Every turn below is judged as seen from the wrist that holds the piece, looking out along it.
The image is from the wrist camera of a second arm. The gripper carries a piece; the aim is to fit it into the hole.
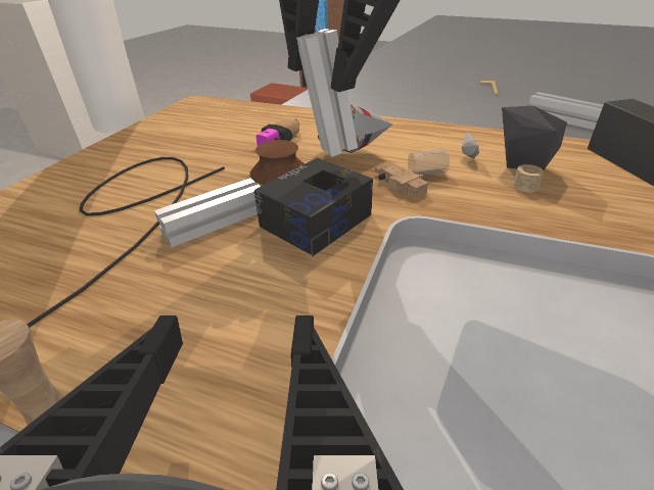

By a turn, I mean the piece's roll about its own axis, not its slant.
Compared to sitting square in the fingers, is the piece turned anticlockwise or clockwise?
Clockwise
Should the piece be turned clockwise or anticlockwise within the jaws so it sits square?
Anticlockwise
